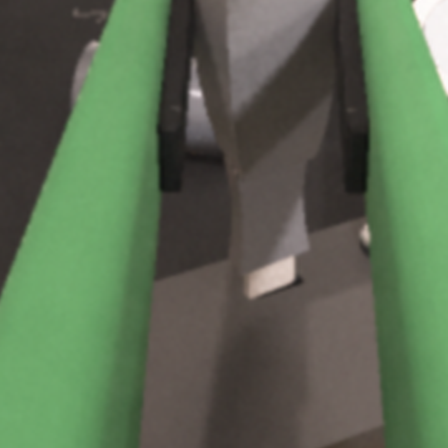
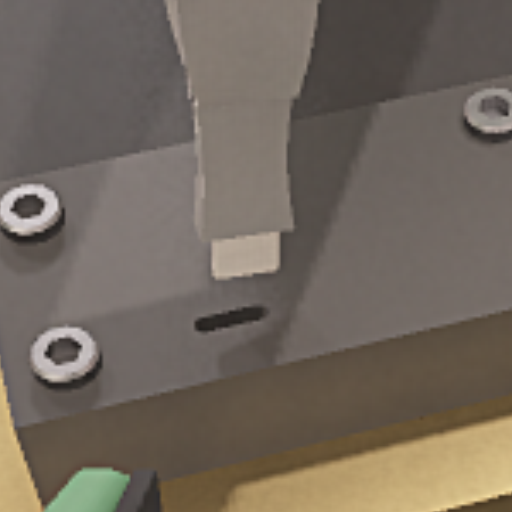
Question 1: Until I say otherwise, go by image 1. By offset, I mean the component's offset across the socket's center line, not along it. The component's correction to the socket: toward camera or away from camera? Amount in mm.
Away from camera, 3.3 mm.

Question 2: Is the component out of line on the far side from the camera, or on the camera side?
On the camera side, 3.3 mm.

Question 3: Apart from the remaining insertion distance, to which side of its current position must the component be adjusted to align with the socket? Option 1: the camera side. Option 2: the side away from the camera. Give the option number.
2

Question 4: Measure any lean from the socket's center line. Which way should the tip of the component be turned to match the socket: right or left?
Left

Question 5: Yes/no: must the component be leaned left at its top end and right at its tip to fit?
no

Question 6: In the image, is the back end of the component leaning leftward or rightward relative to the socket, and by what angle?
Leftward, 3°

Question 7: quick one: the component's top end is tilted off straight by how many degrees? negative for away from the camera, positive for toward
+8°

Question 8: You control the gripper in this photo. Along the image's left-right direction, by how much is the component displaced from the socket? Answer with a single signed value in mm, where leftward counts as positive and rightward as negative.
+0.7 mm
